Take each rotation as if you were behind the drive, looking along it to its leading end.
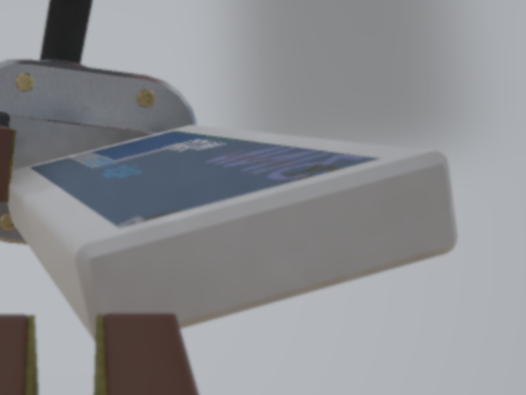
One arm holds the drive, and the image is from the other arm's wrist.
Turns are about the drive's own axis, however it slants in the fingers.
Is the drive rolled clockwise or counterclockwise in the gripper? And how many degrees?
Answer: Clockwise, 20°
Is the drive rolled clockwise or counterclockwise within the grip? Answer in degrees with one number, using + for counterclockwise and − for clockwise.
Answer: -20
